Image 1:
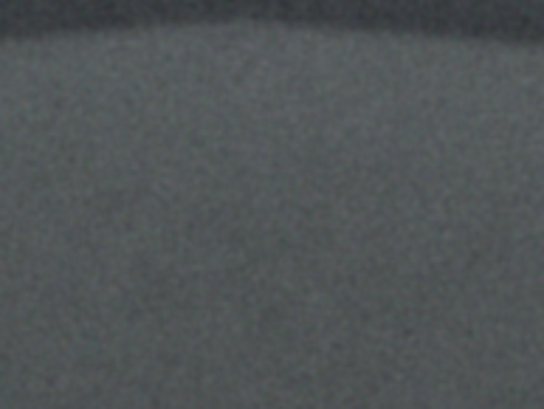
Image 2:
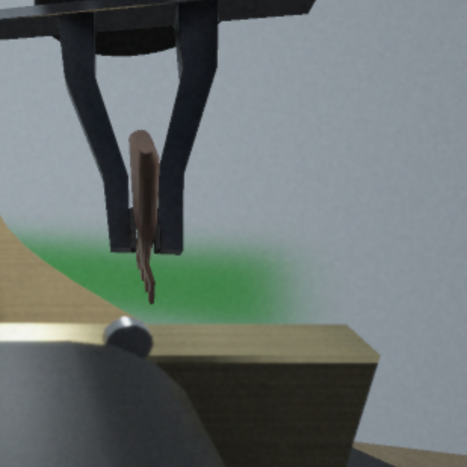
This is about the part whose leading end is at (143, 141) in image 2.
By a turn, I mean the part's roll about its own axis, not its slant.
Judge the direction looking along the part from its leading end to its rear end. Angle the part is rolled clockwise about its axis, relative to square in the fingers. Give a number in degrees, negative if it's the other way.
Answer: -15
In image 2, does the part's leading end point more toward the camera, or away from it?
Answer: Toward
